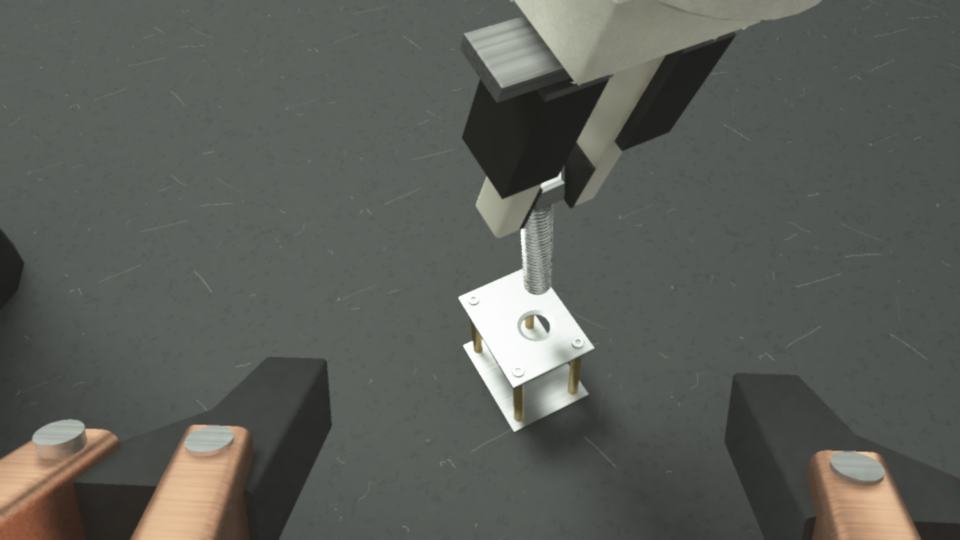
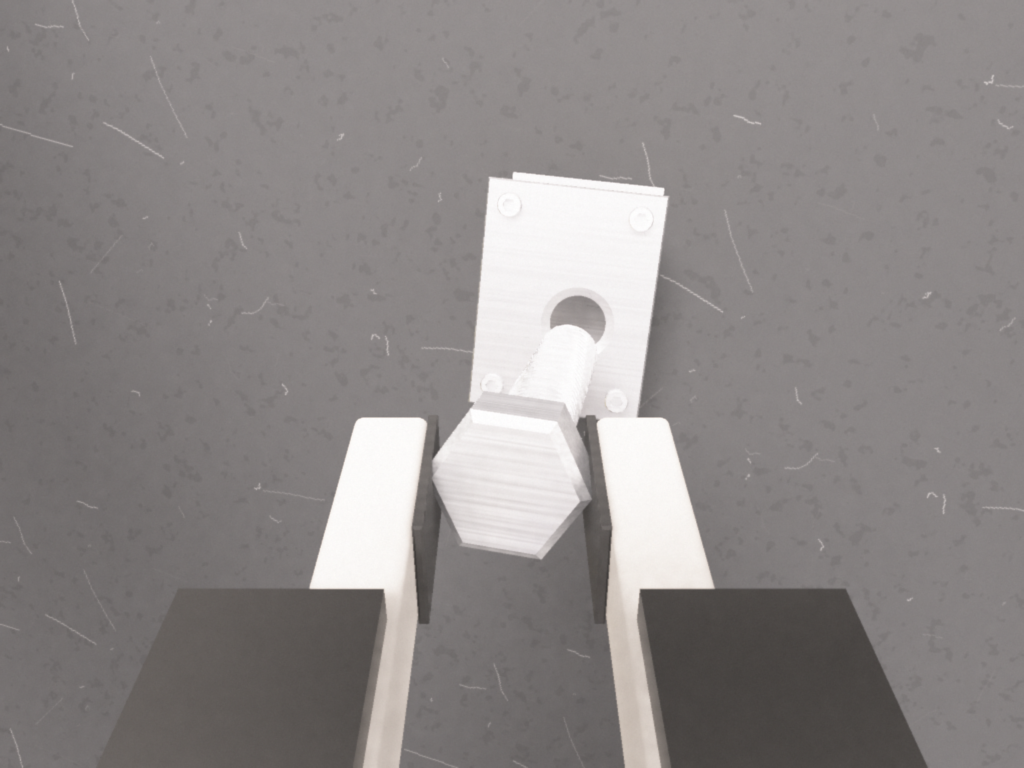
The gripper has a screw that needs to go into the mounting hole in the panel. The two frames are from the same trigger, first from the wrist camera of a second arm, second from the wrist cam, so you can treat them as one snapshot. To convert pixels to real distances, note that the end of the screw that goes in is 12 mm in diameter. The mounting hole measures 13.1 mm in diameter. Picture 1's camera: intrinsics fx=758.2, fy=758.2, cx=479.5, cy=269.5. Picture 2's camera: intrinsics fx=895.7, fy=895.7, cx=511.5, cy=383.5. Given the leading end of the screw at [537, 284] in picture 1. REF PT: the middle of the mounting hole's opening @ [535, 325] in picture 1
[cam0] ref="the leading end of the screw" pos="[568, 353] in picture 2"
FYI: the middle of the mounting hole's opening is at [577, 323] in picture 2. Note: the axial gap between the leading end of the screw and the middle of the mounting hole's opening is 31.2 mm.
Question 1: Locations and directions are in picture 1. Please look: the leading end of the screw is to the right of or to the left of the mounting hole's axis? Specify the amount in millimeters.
0 mm
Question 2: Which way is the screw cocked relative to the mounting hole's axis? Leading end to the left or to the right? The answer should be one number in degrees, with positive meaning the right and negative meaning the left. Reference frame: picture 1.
1
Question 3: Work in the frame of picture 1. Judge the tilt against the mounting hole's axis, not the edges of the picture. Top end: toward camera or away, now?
toward
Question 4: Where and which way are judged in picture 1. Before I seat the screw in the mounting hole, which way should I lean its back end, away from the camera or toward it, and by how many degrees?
Away from the camera, by 2 degrees.
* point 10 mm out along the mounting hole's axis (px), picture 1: [536, 312]
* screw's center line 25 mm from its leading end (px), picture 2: [552, 388]
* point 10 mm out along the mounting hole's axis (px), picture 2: [574, 332]
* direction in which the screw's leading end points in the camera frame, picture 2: [0.17, -0.27, 0.95]
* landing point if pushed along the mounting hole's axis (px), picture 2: [578, 324]
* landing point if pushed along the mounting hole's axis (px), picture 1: [536, 325]
